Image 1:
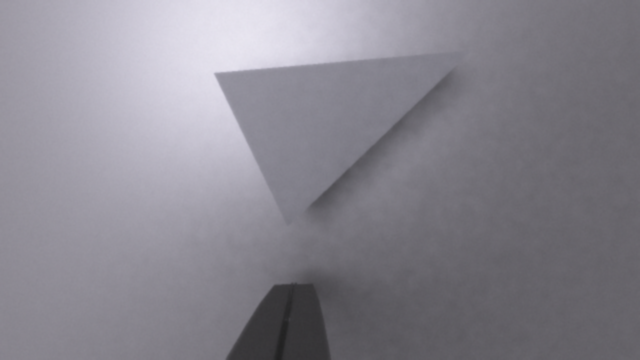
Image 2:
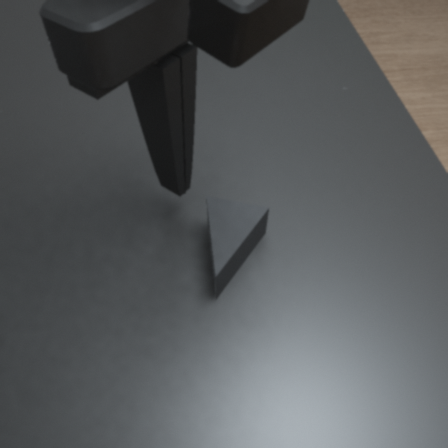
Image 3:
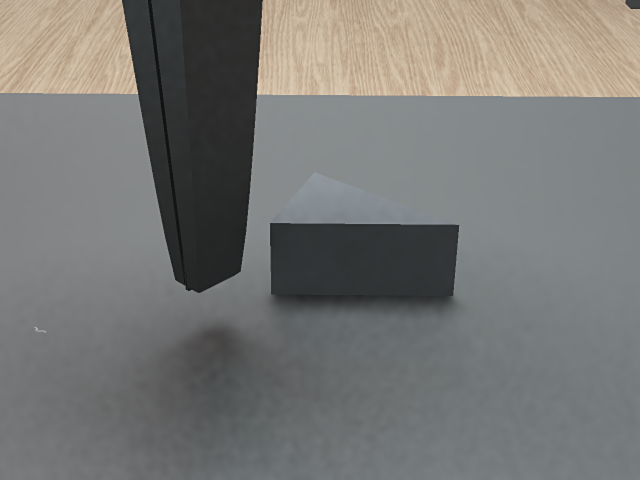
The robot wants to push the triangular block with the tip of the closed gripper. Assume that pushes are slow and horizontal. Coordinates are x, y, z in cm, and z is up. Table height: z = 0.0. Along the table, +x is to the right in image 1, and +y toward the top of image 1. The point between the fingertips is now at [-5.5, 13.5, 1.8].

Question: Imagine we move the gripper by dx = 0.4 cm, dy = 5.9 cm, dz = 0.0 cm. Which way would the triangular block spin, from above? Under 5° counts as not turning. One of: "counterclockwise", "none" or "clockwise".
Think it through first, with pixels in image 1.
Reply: The push goes from [295, 311] to [307, 104].
In image 1, it goes mostly up.
The center of mass is at [323, 116].
The push's line passes left of the center of mass.
Pushing up, left of the center of mass, turns it clockwise.
Answer: clockwise
